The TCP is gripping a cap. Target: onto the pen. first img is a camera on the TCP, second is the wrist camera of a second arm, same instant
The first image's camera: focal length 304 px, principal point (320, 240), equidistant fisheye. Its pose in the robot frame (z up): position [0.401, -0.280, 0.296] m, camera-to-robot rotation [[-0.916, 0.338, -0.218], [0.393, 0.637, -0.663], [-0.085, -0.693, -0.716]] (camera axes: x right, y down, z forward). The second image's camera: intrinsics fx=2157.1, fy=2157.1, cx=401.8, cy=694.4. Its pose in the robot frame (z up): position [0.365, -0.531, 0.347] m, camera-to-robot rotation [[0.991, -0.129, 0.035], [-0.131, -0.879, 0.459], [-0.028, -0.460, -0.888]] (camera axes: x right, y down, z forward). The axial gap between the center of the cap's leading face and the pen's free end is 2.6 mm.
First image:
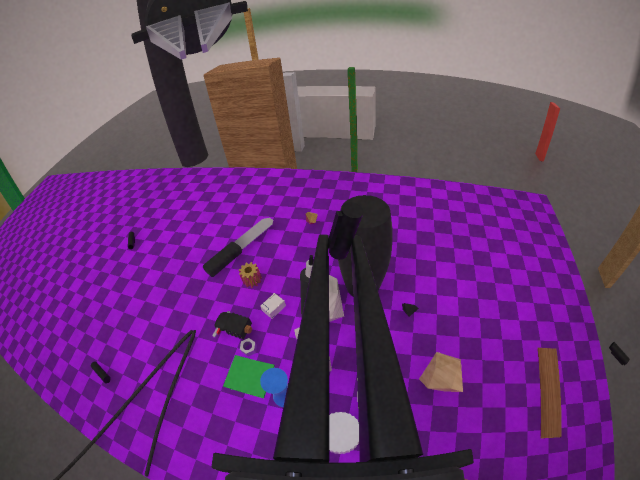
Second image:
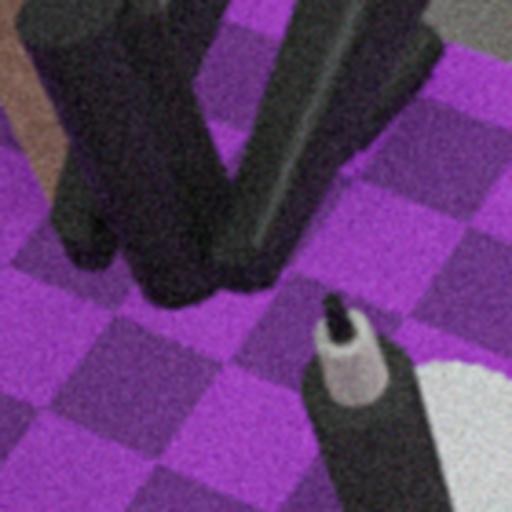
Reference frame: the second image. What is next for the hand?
Swing the cap's tail end 11 deg nearer to the camera, pivoting on its leading end. Shift the cap 13.1 mm to the right and 7.6 mm nearer to the camera. Then slide it straight on.
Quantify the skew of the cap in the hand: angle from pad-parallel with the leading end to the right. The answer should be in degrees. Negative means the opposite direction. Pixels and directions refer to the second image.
8
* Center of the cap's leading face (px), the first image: (338, 252)
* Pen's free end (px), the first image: (311, 256)
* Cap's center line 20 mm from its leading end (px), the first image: (346, 229)
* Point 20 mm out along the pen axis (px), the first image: (311, 228)
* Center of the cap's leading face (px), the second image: (188, 274)
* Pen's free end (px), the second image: (331, 300)
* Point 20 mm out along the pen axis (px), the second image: (292, 179)
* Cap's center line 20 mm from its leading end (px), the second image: (122, 127)
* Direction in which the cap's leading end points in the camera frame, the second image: [0.24, 0.57, 0.79]
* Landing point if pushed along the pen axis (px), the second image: (194, 288)
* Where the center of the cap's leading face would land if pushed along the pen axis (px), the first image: (337, 255)
